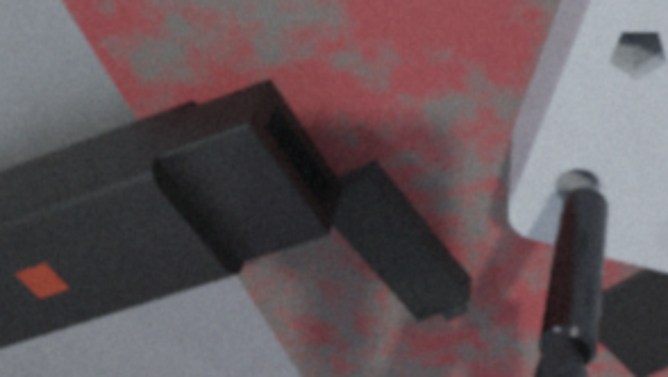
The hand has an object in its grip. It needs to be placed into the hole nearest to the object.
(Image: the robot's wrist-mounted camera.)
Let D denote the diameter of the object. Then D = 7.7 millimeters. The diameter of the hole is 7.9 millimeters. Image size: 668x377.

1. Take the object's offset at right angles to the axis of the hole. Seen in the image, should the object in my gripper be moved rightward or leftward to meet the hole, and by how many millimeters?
Leftward, 1.1 mm

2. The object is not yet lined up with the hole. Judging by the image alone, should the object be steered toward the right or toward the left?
Toward the left

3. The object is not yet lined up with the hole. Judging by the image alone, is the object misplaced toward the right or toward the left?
Toward the right

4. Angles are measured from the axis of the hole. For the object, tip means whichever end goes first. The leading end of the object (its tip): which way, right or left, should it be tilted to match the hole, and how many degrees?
Left, 6°

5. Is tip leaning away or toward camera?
away

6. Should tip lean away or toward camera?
toward

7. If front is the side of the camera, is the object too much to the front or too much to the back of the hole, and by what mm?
Too much to the front, 5.4 mm.
